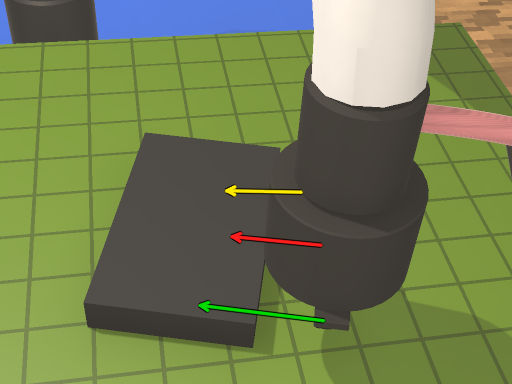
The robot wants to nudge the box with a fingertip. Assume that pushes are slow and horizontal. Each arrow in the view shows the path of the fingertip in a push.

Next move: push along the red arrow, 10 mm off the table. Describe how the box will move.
It slides along with almost no turn.
